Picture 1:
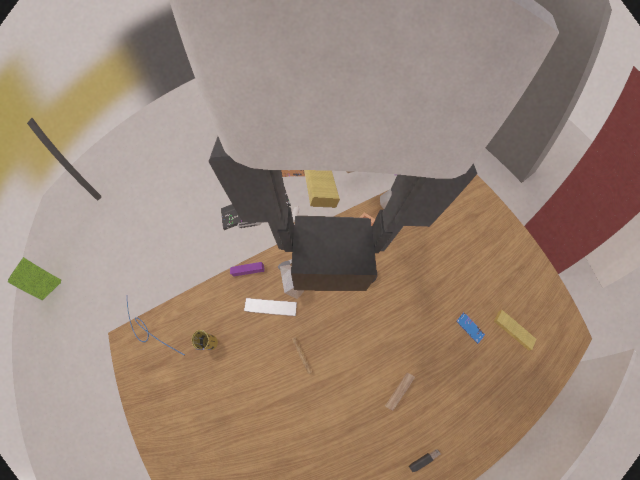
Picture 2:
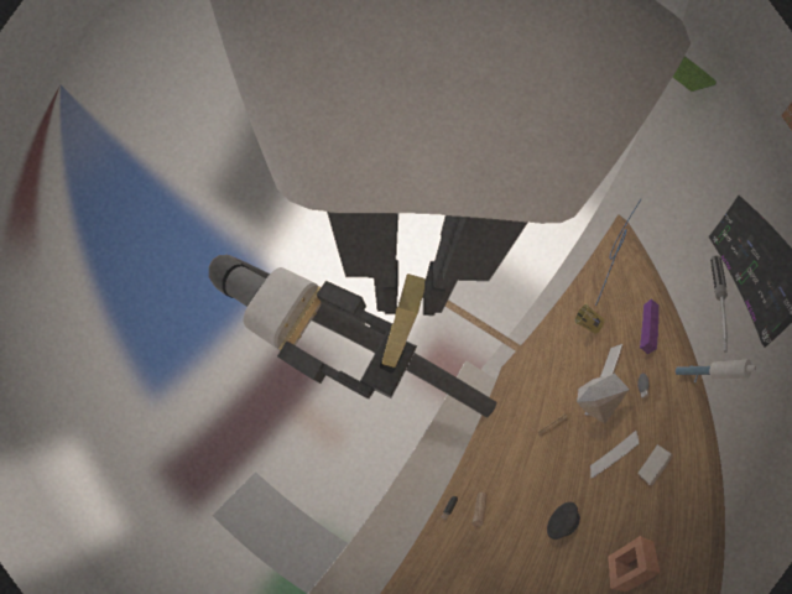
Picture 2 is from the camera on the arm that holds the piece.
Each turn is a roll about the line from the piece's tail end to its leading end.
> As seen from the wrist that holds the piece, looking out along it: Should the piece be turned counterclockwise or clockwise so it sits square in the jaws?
counterclockwise

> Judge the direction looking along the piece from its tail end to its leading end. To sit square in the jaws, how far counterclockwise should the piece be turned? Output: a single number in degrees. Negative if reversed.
+13
